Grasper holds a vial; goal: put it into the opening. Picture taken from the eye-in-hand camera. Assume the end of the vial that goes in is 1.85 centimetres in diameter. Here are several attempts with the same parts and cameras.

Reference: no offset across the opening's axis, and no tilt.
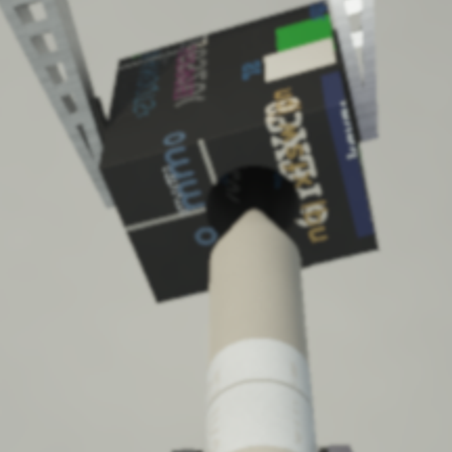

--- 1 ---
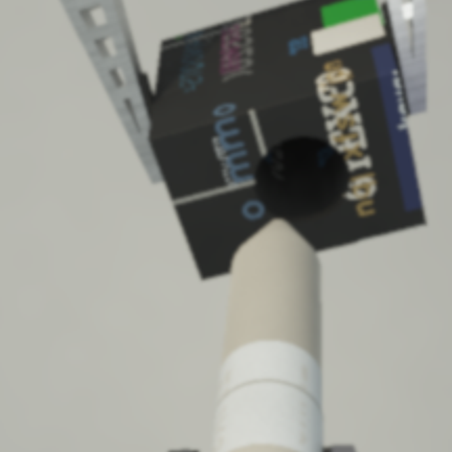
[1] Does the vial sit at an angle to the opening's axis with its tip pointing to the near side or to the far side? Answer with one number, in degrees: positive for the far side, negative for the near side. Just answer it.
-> 1

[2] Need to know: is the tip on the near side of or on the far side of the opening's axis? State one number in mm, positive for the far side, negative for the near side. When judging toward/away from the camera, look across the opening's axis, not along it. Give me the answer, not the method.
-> 6.5

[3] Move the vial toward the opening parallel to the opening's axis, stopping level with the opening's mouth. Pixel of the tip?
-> [277, 209]

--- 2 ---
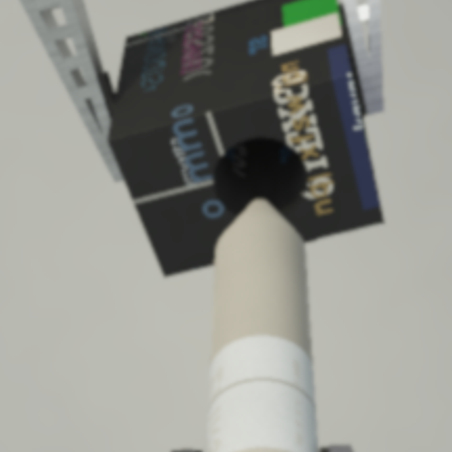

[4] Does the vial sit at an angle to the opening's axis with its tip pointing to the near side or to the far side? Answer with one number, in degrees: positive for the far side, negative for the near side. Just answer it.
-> -2

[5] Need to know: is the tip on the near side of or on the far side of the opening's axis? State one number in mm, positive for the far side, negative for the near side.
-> 0.3

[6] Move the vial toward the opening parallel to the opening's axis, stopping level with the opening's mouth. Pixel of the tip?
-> [259, 182]

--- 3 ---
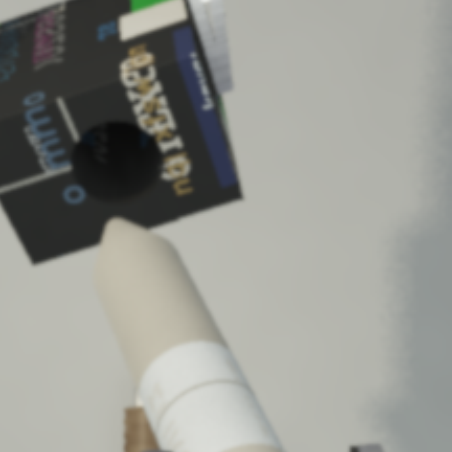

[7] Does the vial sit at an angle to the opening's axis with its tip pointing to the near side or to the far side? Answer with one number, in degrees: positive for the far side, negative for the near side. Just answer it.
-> 0

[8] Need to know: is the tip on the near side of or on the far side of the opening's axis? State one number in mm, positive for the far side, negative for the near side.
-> 3.4

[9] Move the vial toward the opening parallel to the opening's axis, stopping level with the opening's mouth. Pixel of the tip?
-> [114, 177]

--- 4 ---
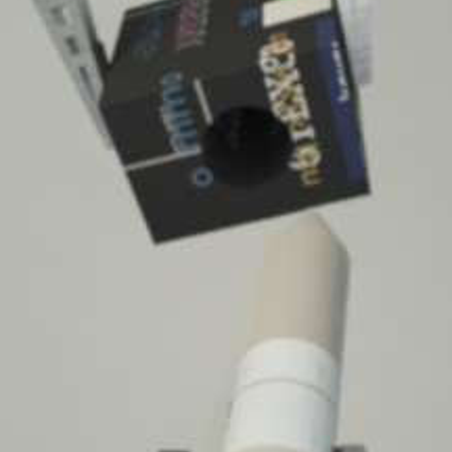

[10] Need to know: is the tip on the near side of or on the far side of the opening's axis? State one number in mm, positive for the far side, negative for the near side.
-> 6.6

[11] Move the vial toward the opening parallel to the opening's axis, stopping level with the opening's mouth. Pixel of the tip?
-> [309, 175]

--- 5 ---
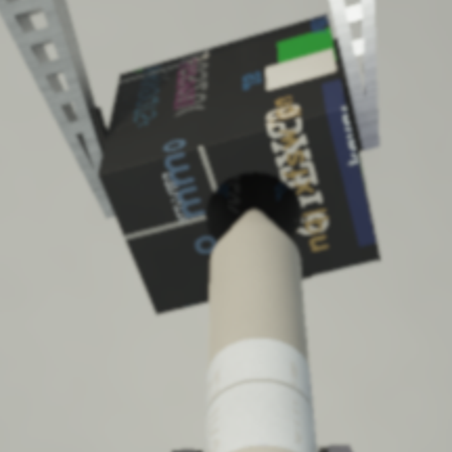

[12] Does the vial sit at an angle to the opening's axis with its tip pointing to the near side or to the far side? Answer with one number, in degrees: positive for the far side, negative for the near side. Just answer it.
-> -3

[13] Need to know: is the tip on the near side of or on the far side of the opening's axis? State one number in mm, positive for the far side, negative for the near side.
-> -0.2

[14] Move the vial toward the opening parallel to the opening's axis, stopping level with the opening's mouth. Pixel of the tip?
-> [253, 215]

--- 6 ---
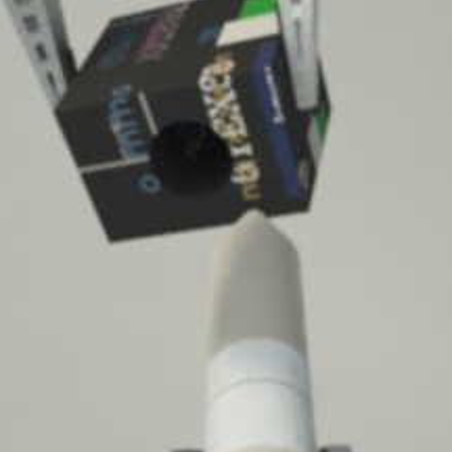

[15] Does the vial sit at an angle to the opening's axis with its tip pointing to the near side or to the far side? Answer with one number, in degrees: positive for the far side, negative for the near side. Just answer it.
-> 4

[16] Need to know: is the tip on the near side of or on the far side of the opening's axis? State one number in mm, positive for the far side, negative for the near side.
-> -7.9

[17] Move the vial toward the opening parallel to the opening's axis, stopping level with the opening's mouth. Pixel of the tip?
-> [271, 159]

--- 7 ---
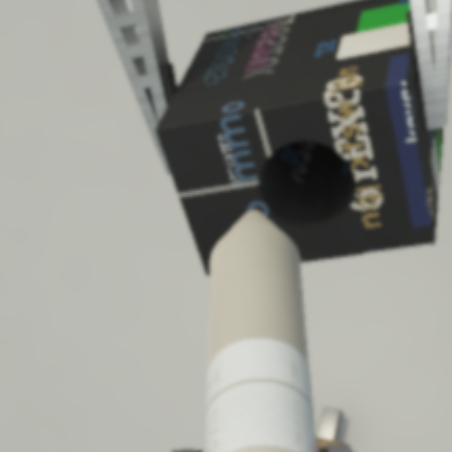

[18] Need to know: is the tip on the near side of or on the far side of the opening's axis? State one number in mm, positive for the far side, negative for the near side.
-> 8.2

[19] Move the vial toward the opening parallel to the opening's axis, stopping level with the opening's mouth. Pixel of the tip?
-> [258, 205]
